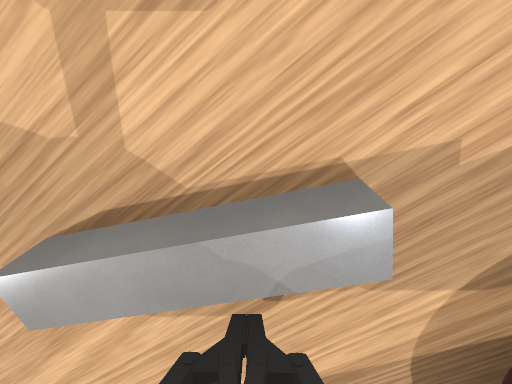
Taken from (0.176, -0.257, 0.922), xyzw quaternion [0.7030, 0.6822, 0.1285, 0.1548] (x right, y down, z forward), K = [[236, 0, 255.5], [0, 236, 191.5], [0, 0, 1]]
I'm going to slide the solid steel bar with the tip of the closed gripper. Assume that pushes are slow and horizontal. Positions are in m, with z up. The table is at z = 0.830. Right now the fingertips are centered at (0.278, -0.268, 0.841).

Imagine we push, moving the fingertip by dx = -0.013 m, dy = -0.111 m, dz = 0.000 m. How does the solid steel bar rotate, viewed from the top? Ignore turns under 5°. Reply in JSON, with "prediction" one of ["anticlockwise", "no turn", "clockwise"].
{"prediction": "no turn"}

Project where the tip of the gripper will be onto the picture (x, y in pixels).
(18, 301)

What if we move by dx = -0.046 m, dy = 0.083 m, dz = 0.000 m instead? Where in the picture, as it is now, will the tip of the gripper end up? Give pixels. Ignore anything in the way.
(450, 240)

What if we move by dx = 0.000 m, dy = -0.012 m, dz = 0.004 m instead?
(221, 327)
